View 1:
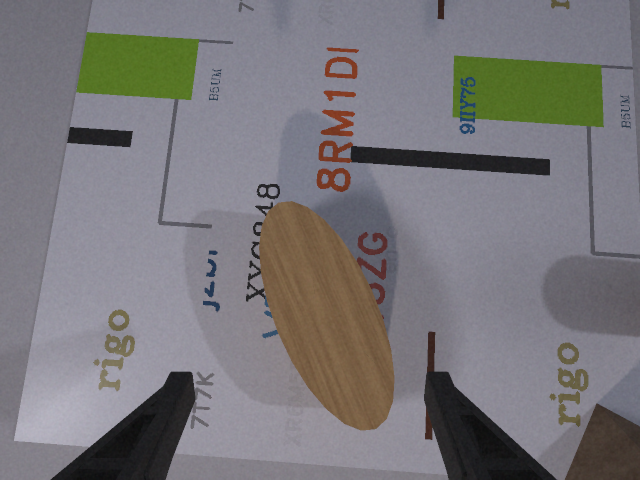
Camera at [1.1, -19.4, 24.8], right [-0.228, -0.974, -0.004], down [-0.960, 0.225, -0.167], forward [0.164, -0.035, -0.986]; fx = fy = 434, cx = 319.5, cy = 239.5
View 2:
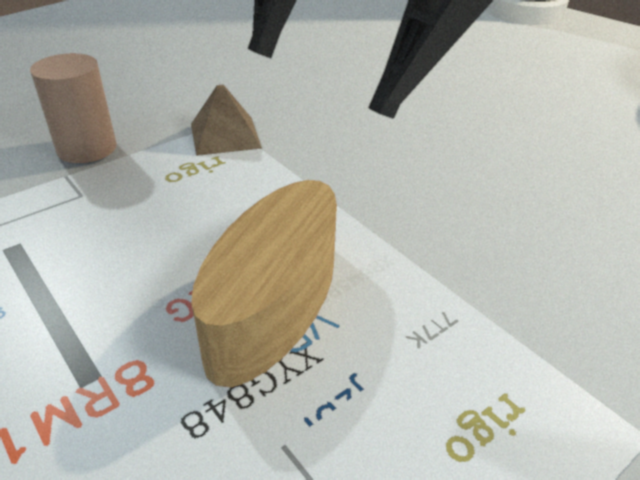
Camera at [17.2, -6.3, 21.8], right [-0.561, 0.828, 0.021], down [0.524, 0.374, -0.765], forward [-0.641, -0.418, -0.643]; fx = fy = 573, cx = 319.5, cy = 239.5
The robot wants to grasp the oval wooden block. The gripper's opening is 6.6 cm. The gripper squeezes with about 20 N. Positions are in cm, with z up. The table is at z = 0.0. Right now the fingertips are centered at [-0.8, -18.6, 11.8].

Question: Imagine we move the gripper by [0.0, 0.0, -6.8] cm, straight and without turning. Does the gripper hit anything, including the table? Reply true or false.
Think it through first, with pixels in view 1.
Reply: Path of the gripper's tip: [309, 385] to [313, 360]
Height above the table: 11.8 cm to 4.9 cm
Nothing is in the way.
Answer: false
